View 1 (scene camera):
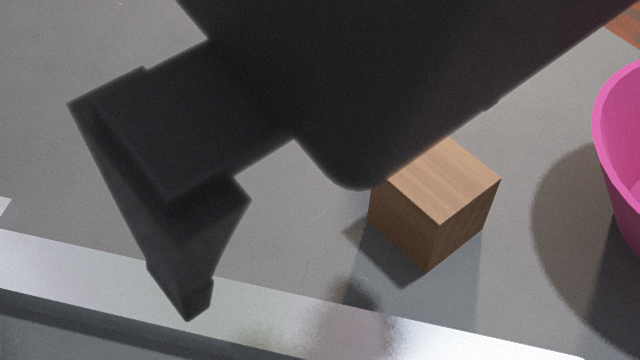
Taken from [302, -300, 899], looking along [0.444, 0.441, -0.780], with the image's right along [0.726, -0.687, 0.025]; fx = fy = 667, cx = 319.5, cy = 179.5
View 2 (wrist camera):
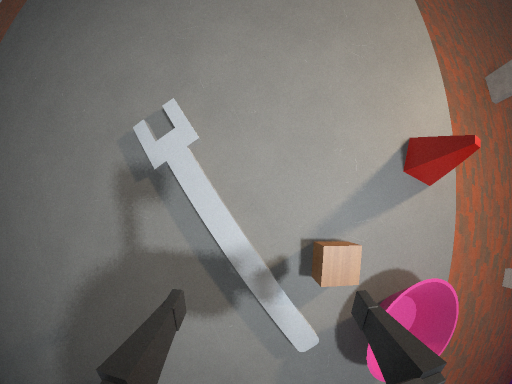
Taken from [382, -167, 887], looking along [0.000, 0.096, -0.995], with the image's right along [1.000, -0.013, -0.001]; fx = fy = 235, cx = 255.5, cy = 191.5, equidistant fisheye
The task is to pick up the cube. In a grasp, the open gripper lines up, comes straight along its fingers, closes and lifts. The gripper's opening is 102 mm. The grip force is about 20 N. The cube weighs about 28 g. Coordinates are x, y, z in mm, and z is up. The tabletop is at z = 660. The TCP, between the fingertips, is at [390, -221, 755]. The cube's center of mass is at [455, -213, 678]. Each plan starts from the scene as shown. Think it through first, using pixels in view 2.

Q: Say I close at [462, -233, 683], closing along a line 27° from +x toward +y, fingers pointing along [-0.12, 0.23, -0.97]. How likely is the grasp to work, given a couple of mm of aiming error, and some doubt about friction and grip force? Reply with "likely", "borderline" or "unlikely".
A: Open fingertips: [295, 310] and [386, 254]
Their height above the table: 23 mm
Way in: clear.
The fingers overlap it by 13 mm from their tips.
They meet a corner or a slope.
That's too steep for friction to hold.
Answer: unlikely

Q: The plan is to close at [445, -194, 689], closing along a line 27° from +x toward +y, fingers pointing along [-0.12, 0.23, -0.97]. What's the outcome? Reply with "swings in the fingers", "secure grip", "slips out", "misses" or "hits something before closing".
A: Open fingertips: [277, 273] and [374, 215]
Their height above the table: 29 mm
Way in: clear.
The fingers overlap it by 9 mm from their tips.
They meet a corner or a slope.
That's too steep for friction to hold.
Answer: slips out

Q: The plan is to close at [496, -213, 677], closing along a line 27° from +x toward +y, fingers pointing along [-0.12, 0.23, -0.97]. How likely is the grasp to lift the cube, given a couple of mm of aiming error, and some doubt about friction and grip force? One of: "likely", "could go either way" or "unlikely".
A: Open fingertips: [330, 285] and [409, 230]
Their height above the table: 17 mm
Way in: a finger hits the cube at [330, 283].
Answer: unlikely
